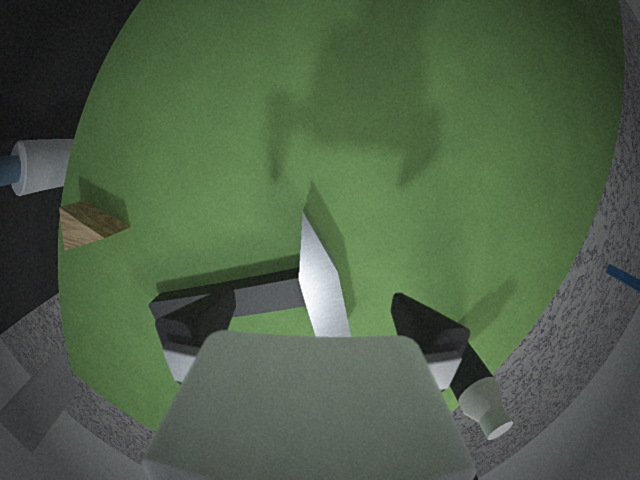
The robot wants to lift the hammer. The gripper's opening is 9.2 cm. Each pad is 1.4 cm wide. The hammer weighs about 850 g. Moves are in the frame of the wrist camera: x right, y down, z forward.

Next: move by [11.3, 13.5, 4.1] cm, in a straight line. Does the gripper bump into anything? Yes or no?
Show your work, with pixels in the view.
Path of the gripper's tip: [313, 302] to [433, 417]
Height above the table: 9.3 cm to 9.3 cm
After 14.9 cm, a finger hits the bottle at [468, 402].
Answer: Yes
